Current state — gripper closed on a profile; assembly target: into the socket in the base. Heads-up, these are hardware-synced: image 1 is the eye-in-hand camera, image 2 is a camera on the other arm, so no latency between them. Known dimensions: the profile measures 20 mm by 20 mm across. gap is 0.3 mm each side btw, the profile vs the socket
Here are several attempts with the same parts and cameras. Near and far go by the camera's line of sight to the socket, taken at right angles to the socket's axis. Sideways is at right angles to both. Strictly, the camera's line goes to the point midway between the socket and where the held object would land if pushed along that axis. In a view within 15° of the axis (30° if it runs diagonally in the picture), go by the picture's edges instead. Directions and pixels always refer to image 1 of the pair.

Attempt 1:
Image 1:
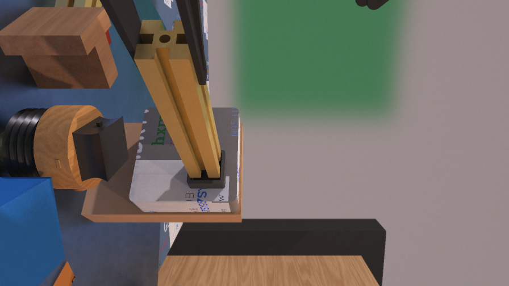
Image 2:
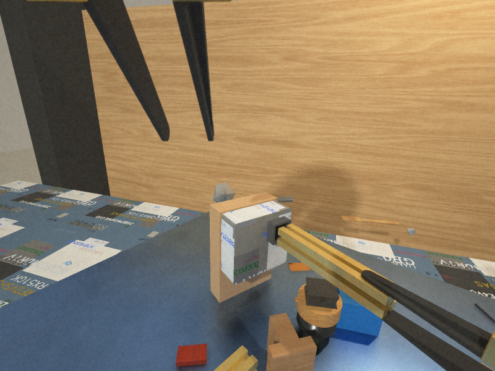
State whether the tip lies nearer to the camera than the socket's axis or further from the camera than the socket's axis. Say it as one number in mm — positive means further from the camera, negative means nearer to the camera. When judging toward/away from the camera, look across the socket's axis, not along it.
0.0
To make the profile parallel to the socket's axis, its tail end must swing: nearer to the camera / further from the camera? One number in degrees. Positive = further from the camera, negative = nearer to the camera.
0
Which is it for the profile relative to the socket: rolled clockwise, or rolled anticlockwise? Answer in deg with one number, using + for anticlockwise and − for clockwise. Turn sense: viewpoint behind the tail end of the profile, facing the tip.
0
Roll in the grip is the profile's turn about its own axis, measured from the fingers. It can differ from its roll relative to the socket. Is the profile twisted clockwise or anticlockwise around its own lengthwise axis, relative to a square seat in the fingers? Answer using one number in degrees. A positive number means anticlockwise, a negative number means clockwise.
0
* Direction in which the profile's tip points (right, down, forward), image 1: [0.00, 0.46, 0.89]
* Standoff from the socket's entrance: 3.8 mm

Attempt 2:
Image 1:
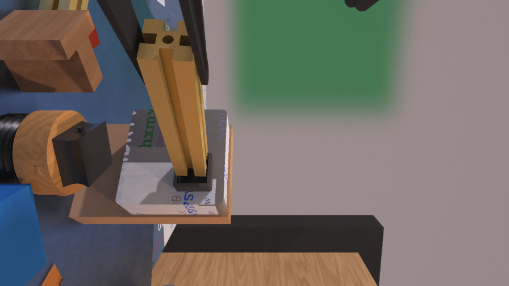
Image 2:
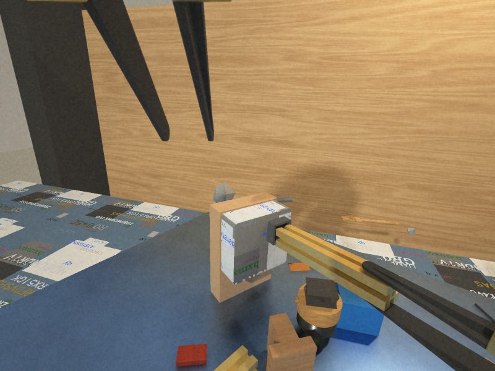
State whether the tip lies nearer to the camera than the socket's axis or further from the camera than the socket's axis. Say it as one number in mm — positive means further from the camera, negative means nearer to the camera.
2.8
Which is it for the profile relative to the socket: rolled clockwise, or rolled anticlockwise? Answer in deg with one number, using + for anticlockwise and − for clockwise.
0
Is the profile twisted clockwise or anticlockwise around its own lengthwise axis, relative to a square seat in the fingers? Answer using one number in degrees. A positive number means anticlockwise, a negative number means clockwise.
0
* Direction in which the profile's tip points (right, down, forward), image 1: [-0.09, 0.45, 0.89]
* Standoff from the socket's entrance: 4.6 mm

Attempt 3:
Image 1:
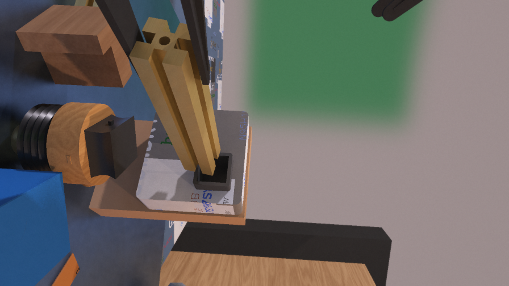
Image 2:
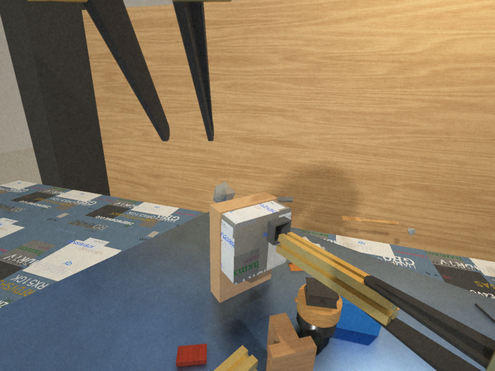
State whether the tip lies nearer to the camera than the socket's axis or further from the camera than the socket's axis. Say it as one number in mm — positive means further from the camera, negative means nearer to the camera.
5.7
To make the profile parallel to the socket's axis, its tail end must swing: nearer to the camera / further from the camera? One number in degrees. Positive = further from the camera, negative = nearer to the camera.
2
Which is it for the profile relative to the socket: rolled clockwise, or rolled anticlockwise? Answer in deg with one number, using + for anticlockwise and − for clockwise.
-9
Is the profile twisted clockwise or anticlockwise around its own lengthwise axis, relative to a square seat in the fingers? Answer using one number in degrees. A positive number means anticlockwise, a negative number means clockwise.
-13
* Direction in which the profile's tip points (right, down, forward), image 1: [-0.02, 0.43, 0.90]
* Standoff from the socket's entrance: 7.1 mm

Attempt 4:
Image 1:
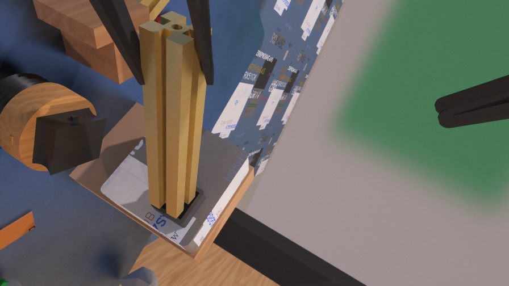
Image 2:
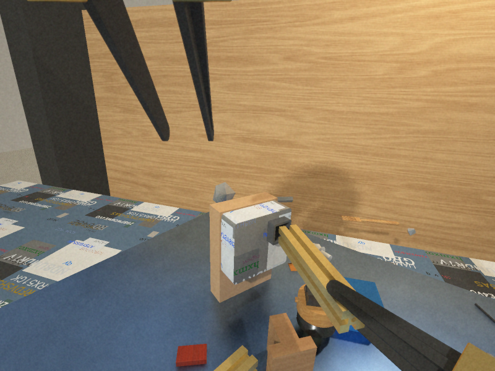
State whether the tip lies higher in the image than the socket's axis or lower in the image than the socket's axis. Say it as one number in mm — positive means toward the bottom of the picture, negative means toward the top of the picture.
2.7
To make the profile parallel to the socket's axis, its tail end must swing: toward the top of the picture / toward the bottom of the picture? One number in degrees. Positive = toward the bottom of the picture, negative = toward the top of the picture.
18
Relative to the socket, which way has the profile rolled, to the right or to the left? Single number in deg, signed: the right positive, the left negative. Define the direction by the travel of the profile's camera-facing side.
2
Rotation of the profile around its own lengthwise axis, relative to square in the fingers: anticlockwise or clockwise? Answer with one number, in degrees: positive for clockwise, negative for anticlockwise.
27
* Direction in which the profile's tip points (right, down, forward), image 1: [-0.18, 0.70, 0.69]
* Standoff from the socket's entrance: 4.7 mm

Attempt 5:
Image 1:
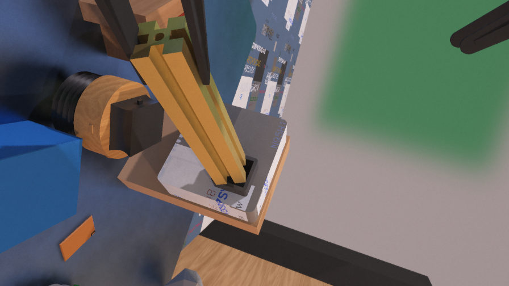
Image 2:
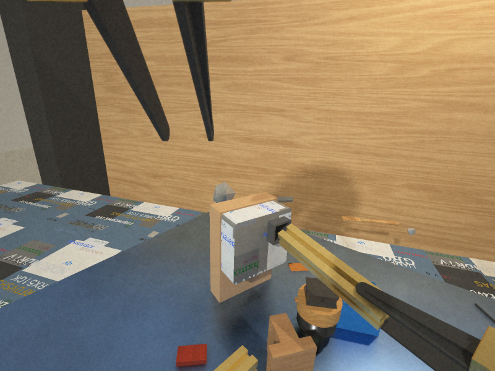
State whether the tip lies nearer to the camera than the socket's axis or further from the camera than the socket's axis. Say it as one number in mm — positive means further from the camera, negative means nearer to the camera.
-1.0
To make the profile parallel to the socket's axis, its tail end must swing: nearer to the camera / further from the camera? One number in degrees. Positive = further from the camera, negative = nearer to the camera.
-4
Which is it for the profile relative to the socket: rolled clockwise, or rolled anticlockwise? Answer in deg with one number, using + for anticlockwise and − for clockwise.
22
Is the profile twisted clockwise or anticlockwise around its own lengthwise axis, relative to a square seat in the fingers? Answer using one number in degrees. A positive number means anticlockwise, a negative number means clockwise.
1
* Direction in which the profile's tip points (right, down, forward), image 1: [0.18, 0.50, 0.85]
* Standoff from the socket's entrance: 3.2 mm
